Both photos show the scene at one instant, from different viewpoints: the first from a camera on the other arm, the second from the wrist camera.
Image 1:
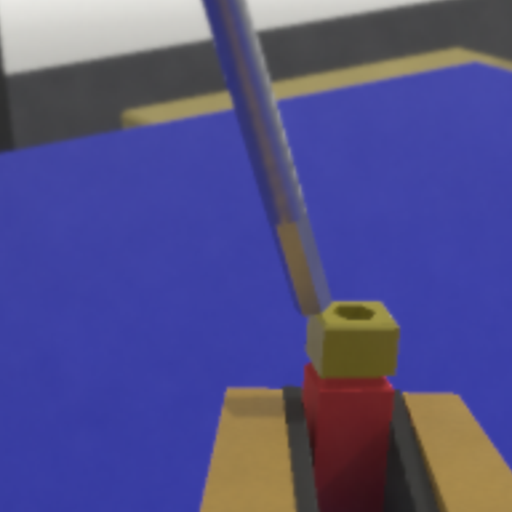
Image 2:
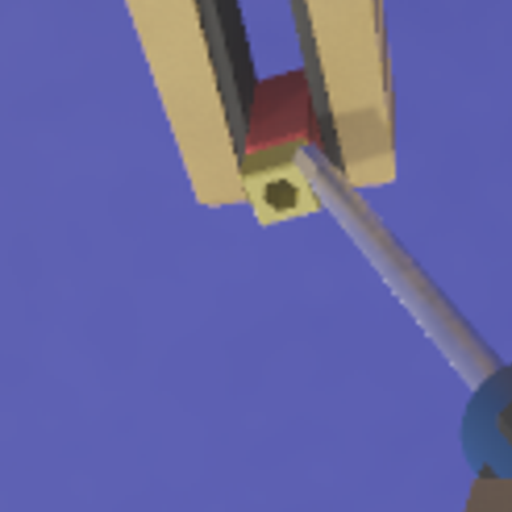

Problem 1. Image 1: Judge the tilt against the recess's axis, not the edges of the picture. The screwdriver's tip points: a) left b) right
b
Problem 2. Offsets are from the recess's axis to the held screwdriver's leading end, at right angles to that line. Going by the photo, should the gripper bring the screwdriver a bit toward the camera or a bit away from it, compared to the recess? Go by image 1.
A bit away from the camera, 5.9 mm.
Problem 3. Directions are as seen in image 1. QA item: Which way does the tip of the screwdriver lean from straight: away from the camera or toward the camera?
The tip leans 14° away from the camera.
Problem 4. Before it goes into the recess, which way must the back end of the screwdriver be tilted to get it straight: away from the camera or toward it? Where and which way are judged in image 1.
The back end must be tilted 14° away from the camera.
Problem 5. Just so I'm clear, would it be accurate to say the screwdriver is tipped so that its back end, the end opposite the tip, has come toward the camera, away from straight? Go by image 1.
Yes
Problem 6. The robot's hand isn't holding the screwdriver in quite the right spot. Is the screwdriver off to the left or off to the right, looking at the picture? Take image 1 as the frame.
It's off to the left.
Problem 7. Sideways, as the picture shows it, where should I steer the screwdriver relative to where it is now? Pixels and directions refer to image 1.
Further right
